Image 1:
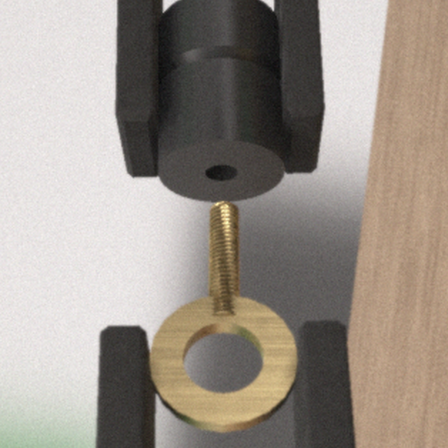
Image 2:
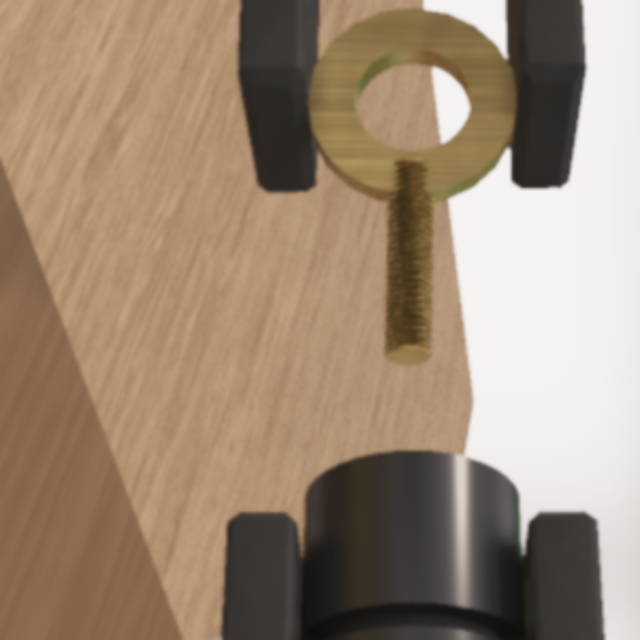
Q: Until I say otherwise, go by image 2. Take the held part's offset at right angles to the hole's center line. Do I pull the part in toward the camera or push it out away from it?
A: Push it out away from the camera, 7.3 mm.
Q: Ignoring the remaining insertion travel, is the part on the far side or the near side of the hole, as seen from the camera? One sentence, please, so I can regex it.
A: It is on the near side.
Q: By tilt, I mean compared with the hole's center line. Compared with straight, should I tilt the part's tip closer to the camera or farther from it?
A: Closer to the camera.
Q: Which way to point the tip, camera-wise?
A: Toward the camera.
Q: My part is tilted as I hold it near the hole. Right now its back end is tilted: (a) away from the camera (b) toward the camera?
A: b
